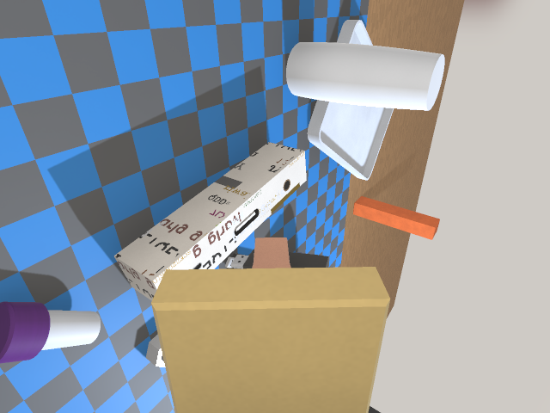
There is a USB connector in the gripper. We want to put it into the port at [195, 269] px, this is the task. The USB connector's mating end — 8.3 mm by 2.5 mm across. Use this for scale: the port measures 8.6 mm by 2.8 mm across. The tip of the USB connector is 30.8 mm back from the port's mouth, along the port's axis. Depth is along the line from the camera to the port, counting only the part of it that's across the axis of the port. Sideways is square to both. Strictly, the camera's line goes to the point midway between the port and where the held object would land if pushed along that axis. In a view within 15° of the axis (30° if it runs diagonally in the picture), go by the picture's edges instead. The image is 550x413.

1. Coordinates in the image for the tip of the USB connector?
(234, 260)
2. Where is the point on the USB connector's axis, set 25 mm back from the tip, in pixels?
(288, 266)
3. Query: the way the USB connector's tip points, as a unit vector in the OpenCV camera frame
[-0.96, -0.05, 0.28]
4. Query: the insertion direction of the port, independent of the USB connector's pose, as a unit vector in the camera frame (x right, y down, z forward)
[-0.81, -0.29, 0.50]
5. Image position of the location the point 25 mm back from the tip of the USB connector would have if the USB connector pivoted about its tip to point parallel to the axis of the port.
(280, 283)
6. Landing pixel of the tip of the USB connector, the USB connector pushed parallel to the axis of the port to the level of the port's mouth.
(187, 237)
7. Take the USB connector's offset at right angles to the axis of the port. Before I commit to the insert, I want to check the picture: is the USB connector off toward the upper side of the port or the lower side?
It's off toward the upper side in the picture.
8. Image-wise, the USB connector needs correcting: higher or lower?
Lower
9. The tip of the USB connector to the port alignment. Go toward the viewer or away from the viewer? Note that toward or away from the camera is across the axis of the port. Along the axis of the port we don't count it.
Away
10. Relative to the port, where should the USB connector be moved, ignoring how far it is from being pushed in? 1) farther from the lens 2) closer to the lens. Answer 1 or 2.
1
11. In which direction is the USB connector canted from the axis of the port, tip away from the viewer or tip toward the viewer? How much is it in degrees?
Toward, 8°
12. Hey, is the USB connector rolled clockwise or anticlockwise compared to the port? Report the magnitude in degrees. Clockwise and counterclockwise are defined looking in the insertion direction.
Clockwise, 13°
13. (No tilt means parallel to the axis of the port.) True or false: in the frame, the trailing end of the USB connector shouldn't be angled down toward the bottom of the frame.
False
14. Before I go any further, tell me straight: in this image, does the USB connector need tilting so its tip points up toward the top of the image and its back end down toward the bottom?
Yes
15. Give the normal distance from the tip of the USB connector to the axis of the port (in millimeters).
21 mm
